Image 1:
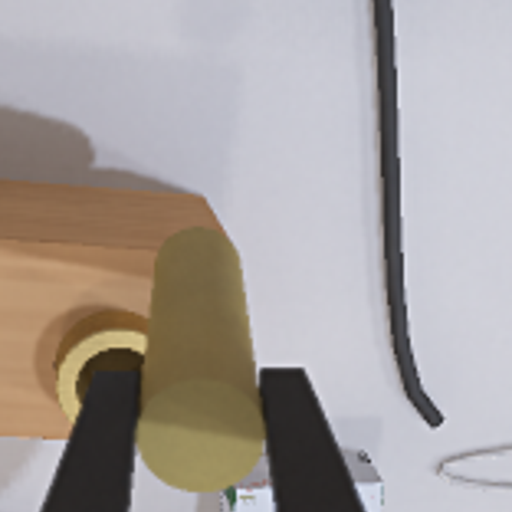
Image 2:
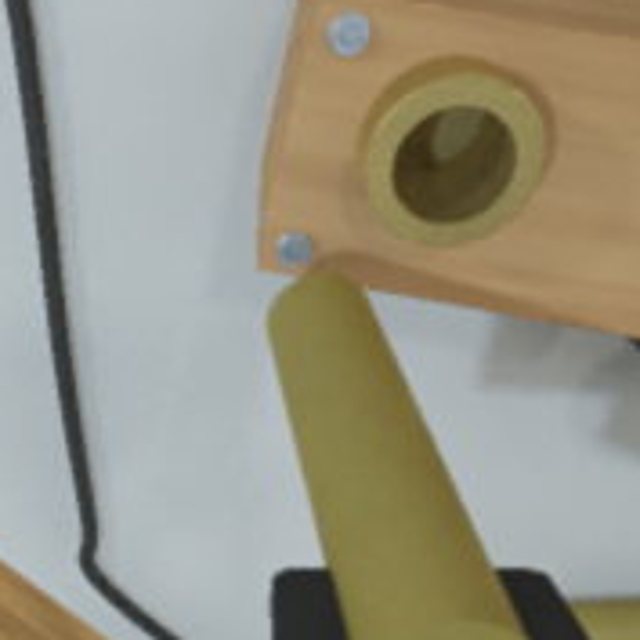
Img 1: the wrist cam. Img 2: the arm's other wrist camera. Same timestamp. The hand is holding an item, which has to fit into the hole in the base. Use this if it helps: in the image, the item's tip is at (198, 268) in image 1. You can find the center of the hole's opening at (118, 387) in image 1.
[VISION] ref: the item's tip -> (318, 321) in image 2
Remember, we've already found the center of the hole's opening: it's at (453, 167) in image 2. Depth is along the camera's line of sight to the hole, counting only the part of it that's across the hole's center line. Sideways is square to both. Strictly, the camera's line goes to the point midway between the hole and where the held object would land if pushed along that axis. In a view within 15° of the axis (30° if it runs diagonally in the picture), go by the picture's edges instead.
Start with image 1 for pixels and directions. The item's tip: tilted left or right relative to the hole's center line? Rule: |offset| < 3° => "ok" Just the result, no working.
right
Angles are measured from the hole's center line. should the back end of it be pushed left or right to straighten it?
right
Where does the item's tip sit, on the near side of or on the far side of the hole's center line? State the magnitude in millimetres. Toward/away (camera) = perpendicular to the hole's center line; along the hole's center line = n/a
near side, 21 mm
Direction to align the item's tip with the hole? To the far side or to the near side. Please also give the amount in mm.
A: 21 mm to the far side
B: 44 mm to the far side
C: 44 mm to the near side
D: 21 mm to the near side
A
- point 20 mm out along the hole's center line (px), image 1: (125, 429)
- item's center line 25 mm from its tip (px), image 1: (198, 312)
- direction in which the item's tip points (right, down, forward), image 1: [-0.01, -0.21, 0.98]
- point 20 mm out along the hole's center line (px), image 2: (476, 220)
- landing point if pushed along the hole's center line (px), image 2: (318, 314)
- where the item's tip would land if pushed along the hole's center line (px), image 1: (196, 265)
